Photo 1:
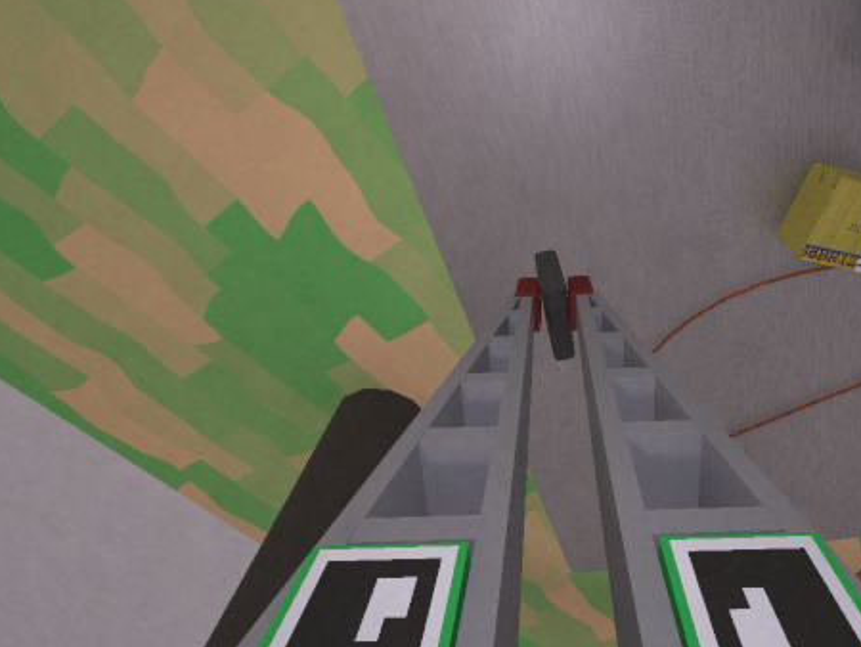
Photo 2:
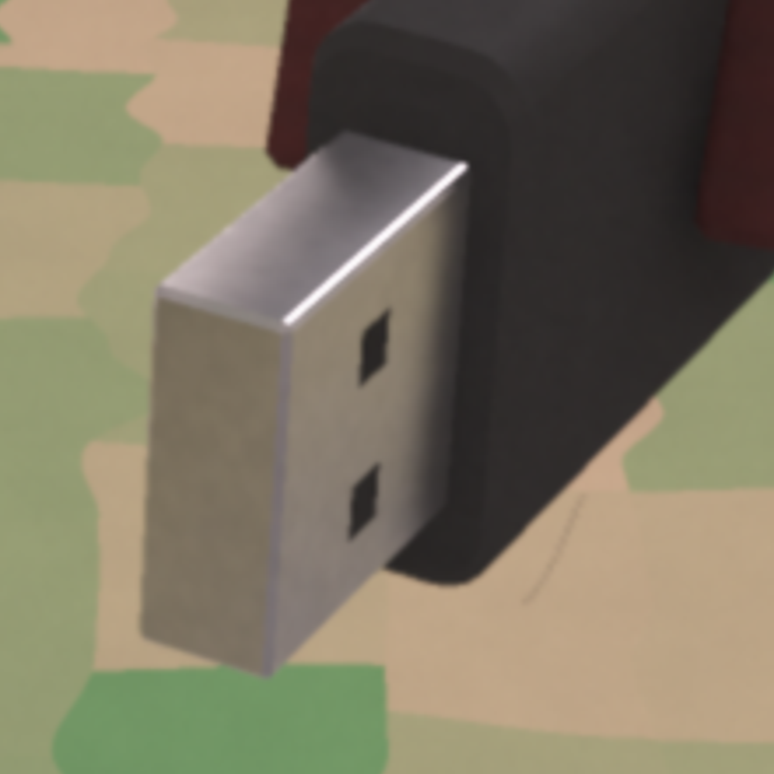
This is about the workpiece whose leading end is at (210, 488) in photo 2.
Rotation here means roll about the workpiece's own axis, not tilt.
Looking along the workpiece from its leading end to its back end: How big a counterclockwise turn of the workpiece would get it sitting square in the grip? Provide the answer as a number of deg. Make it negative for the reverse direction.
9.3
